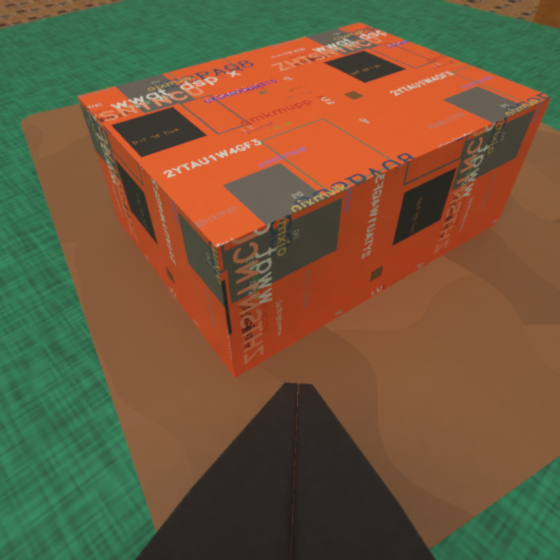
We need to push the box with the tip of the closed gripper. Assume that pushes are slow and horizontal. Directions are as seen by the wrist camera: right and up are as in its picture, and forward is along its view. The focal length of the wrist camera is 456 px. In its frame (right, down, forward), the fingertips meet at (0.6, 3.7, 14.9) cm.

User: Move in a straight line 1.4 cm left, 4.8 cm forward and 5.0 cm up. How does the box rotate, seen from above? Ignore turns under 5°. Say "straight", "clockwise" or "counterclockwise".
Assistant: clockwise
